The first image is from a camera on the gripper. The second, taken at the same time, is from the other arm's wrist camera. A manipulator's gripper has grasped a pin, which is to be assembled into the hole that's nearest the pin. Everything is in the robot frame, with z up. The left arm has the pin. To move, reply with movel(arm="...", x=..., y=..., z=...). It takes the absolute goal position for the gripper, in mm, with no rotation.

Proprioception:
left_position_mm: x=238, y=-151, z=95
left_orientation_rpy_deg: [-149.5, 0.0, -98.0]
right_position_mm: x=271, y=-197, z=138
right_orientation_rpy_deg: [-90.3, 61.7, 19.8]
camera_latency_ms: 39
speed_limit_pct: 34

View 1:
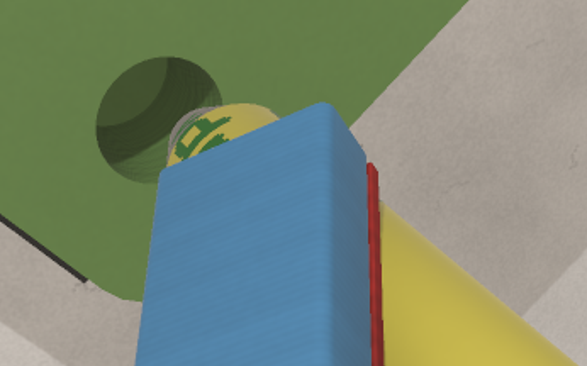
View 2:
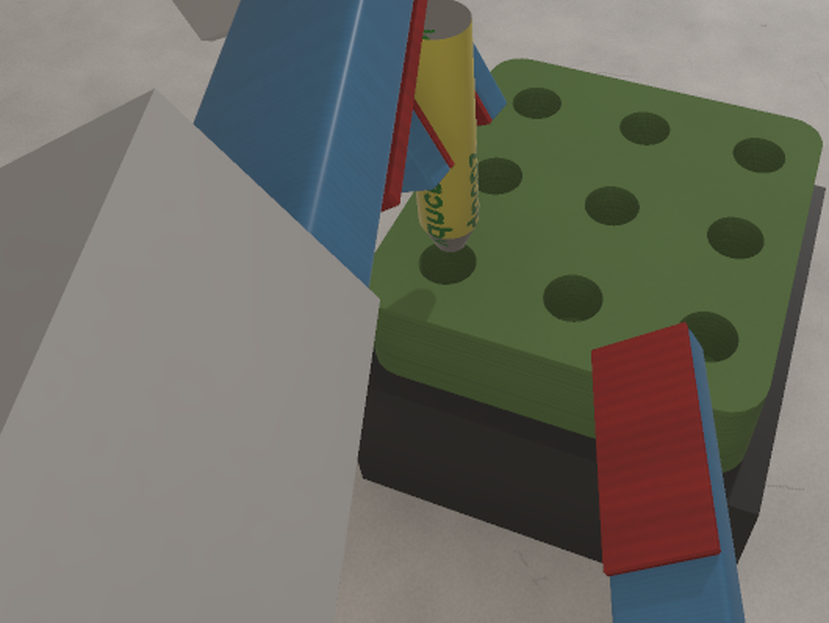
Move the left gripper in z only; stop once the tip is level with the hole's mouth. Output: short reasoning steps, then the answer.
Now at x=238, y=-151, z=95
Move by x=0, y=0, z=-8
x: 238 + 0 = 238
y: -151 + 0 = -151
z: 95 - 8 = 87
Final answer: movel(arm="left", x=238, y=-151, z=87)
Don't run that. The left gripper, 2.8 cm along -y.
movel(arm="left", x=238, y=-179, z=95)
